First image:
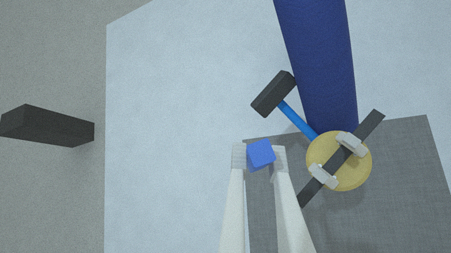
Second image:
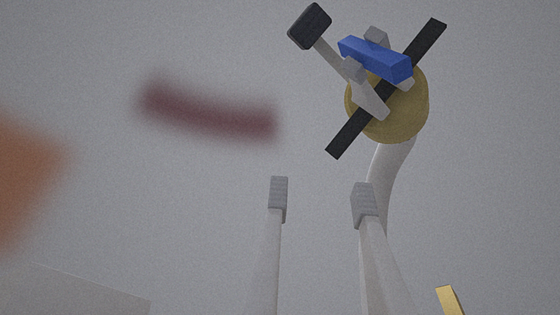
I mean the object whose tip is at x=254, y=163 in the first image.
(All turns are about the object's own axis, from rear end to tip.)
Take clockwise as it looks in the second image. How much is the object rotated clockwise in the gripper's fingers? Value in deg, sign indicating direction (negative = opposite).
24
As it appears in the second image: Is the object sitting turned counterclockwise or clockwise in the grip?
Clockwise
